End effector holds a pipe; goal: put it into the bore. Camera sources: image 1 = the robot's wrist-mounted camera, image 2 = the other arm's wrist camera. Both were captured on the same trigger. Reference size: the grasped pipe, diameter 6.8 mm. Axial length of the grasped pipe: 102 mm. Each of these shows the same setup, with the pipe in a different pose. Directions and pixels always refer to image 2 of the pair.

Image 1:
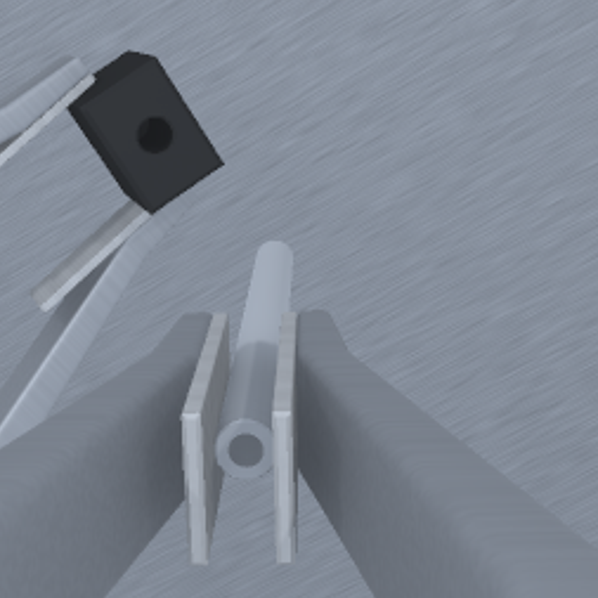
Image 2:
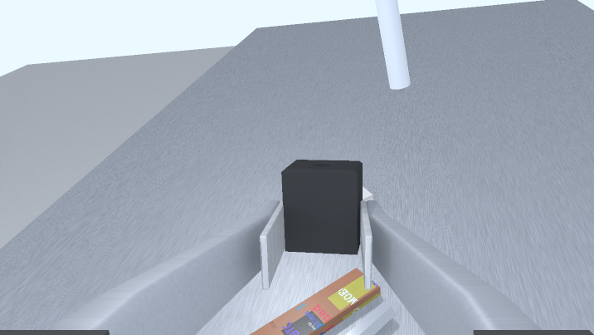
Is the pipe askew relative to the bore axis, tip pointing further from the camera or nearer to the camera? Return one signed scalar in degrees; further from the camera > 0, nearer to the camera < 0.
15
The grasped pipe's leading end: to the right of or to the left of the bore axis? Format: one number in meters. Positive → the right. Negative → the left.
0.0261
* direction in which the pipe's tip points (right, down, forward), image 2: [0.22, 0.84, 0.49]
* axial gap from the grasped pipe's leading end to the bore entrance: 0.0265 m

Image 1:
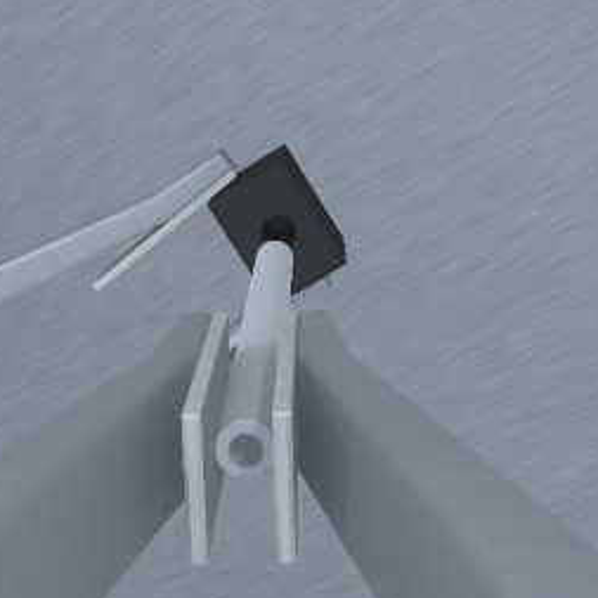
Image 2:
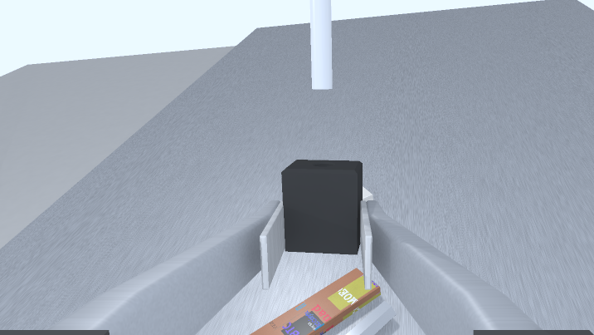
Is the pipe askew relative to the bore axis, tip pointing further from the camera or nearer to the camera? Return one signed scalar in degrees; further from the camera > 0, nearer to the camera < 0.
0
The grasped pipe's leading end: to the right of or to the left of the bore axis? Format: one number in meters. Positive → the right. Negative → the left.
0.0000
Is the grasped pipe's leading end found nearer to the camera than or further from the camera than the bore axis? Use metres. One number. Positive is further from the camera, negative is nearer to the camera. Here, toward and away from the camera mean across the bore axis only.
0.0000
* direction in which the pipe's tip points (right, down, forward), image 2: [0.01, 0.96, 0.27]
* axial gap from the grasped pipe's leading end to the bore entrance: 0.0256 m

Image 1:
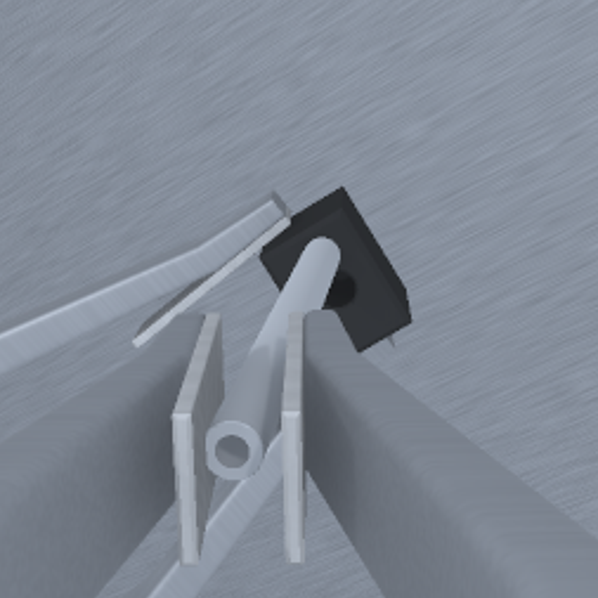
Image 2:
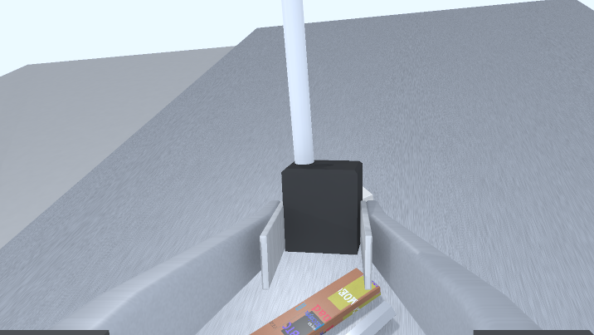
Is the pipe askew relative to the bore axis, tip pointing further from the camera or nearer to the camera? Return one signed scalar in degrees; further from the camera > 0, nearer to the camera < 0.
3
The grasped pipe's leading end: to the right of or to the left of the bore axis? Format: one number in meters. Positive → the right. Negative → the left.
-0.0067
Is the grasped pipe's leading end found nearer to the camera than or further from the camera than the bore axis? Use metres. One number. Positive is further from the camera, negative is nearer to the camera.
0.0025
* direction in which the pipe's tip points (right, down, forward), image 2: [0.05, 0.95, 0.32]
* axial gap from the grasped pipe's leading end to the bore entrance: 0.0004 m
